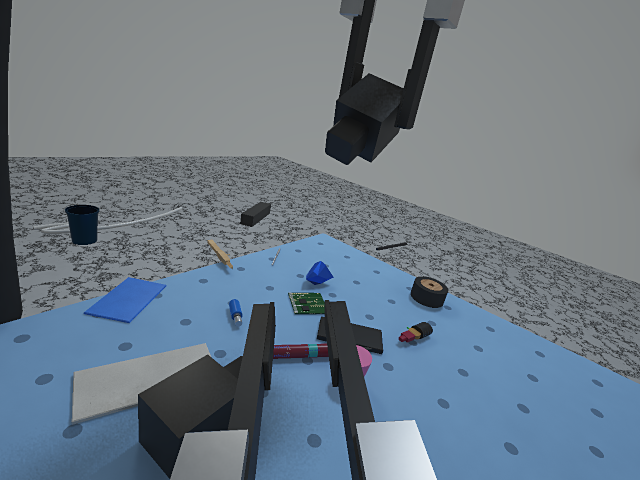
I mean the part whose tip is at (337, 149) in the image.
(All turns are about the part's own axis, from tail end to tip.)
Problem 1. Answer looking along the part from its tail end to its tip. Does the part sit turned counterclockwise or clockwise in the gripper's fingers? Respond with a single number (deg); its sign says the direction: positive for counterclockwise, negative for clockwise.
15
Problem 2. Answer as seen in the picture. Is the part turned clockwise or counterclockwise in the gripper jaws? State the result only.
clockwise
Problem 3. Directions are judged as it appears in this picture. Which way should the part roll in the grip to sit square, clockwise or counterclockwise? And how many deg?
15 degrees counterclockwise
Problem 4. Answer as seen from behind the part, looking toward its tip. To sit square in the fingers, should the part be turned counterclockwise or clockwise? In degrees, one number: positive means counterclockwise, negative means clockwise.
-15
